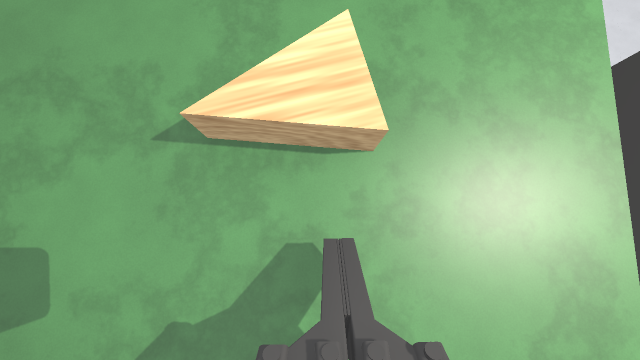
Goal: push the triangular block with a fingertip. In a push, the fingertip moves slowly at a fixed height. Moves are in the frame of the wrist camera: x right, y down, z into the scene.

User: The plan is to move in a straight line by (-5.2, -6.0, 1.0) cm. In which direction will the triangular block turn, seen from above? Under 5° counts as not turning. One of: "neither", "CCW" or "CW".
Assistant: CW
